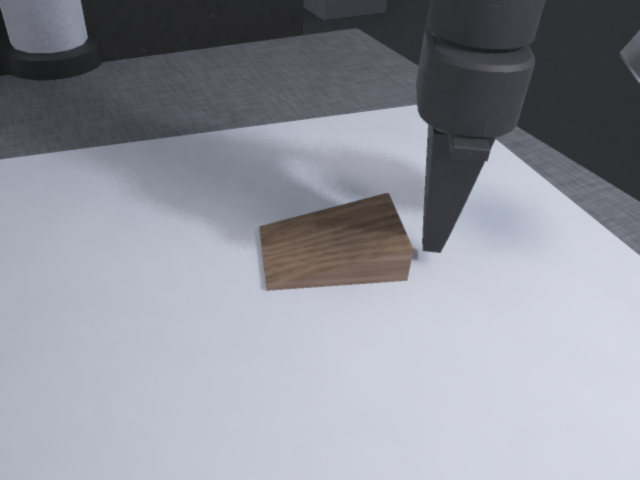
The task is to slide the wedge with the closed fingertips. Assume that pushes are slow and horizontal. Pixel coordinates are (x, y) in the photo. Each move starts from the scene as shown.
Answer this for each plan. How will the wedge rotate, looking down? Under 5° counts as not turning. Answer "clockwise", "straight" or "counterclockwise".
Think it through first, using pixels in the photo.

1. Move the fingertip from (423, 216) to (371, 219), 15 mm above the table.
Center of mass: (348, 242)
Looking along the push, its line passes 13 mm right of the center of mass.
Pushing on the right turns it counterclockwise.
Answer: counterclockwise

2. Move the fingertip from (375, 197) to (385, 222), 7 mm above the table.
Center of mass: (348, 242)
Looking along the push, its line passes 28 mm left of the center of mass.
Pushing on the left turns it clockwise.
Answer: clockwise

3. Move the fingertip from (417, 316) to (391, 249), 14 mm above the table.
Center of mass: (348, 242)
Looking along the push, its line passes 22 mm right of the center of mass.
Pushing on the right turns it counterclockwise.
Answer: counterclockwise

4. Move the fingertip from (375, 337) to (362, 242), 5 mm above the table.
Center of mass: (348, 242)
Looking along the push, its line passes 9 mm right of the center of mass.
Pushing on the right turns it counterclockwise.
Answer: counterclockwise

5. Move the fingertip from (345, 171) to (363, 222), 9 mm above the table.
Center of mass: (348, 242)
Looking along the push, its line passes 13 mm left of the center of mass.
Pushing on the left turns it clockwise.
Answer: clockwise

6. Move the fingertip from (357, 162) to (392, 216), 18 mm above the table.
Center of mass: (348, 242)
Looking along the push, its line passes 30 mm left of the center of mass.
Pushing on the left turns it clockwise.
Answer: clockwise
